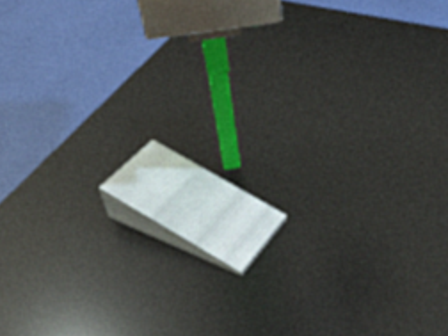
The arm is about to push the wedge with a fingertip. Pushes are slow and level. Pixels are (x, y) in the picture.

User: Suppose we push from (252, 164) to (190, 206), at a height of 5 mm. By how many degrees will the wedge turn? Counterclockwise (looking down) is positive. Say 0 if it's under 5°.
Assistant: -34
